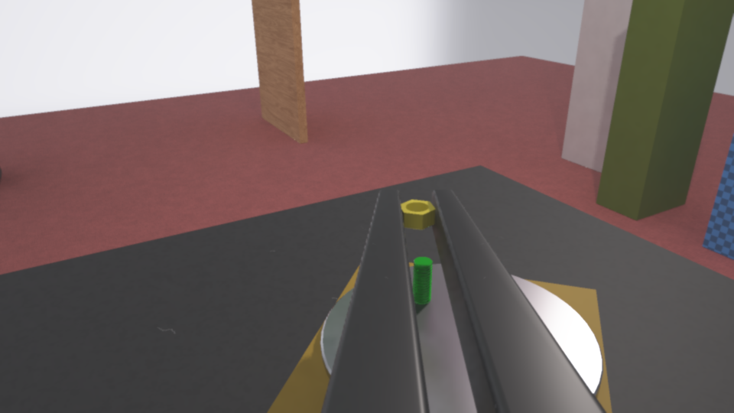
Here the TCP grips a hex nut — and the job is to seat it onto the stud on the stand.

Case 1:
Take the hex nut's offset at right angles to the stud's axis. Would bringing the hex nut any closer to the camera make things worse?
No
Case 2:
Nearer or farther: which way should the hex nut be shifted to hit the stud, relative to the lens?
Nearer
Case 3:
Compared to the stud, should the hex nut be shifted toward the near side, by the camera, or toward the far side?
Toward the near side, 1.3 mm.
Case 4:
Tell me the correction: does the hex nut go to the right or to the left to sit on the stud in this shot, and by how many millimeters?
To the right, 2.3 millimeters
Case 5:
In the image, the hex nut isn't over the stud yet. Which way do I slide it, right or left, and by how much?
Right, 2.3 mm
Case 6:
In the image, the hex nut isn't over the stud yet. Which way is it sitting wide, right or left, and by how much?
Left, 2.3 mm
